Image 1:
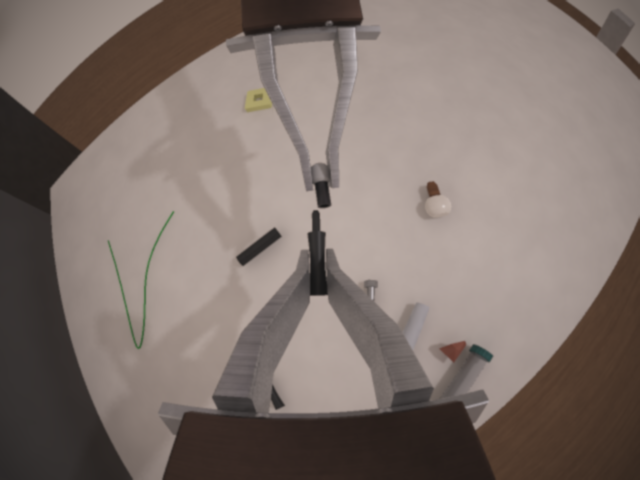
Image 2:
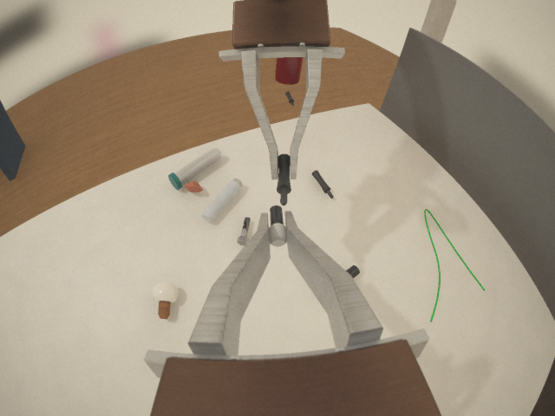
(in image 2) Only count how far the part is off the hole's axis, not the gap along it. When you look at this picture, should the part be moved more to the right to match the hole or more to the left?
left
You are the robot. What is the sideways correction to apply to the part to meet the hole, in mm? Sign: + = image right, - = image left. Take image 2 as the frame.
-6.1 mm
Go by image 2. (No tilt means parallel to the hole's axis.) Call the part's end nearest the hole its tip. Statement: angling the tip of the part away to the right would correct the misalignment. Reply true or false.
true
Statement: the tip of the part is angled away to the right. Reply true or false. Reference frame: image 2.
false
